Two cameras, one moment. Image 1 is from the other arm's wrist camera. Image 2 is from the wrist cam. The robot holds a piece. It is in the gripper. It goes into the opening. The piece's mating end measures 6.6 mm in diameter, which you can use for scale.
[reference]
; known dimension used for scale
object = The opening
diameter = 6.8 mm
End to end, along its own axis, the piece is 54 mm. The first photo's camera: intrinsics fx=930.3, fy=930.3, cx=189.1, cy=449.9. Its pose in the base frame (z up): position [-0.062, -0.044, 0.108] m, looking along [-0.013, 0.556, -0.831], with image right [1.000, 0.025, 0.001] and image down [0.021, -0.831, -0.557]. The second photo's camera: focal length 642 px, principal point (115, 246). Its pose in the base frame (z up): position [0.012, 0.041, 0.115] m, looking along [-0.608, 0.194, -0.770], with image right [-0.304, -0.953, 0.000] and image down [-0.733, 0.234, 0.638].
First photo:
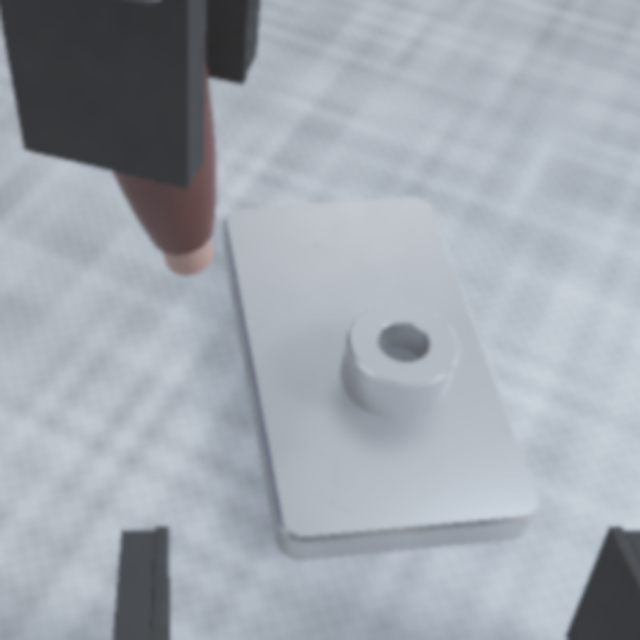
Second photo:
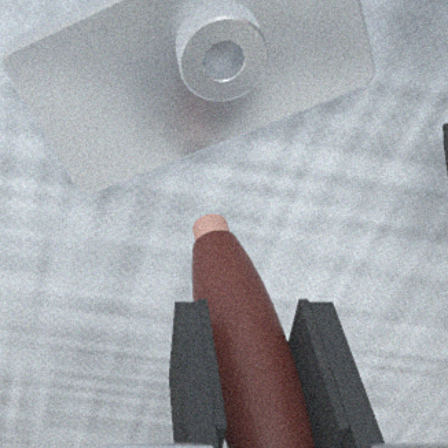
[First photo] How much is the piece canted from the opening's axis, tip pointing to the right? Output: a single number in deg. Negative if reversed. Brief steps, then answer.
Tip at (189, 257)
10 mm back along its center line: (175, 203)
If it were straight, that would be at (189, 199)
The difference has a component of 13.0 px to the left
At about 7.94 px/mm, that's 13.0 / 7.94 = 1.6 mm
Its tail end leans asin(1.6 / 10) = 9° that way, so its tip points to the right
So: +9

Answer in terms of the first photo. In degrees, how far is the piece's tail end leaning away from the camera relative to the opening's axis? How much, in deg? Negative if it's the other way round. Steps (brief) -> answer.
Tip at (189, 257)
10 mm back along its center line: (175, 203)
If it were straight, that would be at (189, 199)
The difference has a component of 4.4 px nearer to the camera
At about 5.55 px/mm, that's 4.4 / 5.55 = 0.8 mm
Its tail end leans asin(0.8 / 10) = 5° that way, so its tip points further from the camera
So: -5

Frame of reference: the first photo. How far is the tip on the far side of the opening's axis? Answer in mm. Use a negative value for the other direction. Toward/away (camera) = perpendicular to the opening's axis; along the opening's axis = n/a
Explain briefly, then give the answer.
The first photo: tip at (189, 257), opening at (403, 341)
The second photo: tip at (209, 225), opening at (223, 61)
Let g be the gap along the axis, d the offset away from the first photo's camera, and s the offset to the right in the first photo
s ≈ -29.8 mm
In the first photo it looks 3.6 mm out along the axis: 0.67 g + 0.73 d + 0.13 s = 3.6
In the second photo it looks -11.5 mm across the axis (right is positive): -0.98 d + 0.21 s = -11.5
Solving: g = 5.3 mm, d = 5.3 mm
So: +5.3

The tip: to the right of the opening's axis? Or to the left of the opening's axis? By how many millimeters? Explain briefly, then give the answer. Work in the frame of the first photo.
Tip at (189, 257), opening at (403, 341)
Gap along the axis ≈ 5.4 mm
Pushed straight in, it lands at (189, 286)
Its miss has a component of 220.0 px to the left
Scale that way ≈ 7.39 px/mm
Offset = 220.0 / 7.39 = 29.8 mm
So: Left, 29.8 mm
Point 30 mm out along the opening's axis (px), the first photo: (458, 156)
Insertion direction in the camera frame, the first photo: [0.00, 0.56, 0.83]
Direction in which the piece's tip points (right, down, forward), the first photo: [0.17, 0.51, 0.85]
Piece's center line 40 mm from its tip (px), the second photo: (264, 420)
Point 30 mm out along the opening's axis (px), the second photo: (253, 157)
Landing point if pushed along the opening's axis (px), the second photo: (206, 208)

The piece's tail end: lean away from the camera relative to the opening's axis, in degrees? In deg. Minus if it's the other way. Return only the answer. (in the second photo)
+10

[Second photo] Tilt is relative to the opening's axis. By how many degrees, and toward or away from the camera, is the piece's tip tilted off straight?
10 degrees, toward the camera.
